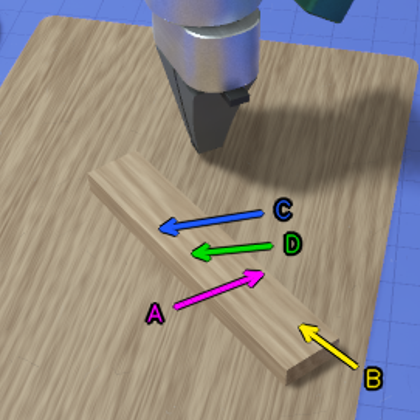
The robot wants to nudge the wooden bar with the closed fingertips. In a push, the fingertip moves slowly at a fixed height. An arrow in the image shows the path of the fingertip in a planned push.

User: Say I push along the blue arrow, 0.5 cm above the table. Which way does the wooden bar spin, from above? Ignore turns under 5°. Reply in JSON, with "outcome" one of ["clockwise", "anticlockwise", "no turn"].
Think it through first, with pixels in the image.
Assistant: The push goes from (260, 213) to (162, 228).
In the image, it goes mostly left.
The center of mass is at (203, 257).
The push's line passes above the center of mass.
Pushing left, above the center of mass, turns it counterclockwise.
Answer: {"outcome": "anticlockwise"}
